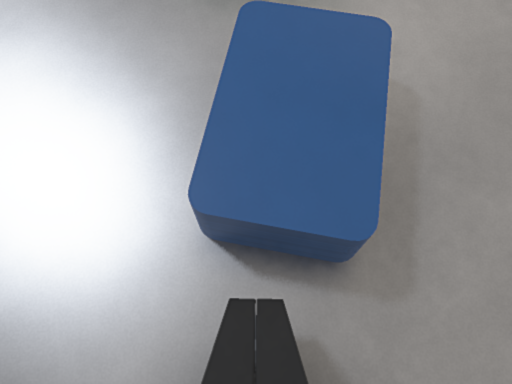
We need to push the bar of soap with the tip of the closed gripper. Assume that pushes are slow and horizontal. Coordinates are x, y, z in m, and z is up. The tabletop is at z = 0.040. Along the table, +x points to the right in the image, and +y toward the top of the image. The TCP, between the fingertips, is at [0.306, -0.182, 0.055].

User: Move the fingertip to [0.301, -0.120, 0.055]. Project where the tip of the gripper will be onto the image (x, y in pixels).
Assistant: [241, 150]

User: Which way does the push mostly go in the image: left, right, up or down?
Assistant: up

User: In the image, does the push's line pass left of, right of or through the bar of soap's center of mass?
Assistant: Left of it

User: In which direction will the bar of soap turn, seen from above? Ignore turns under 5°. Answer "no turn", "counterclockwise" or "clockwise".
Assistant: clockwise
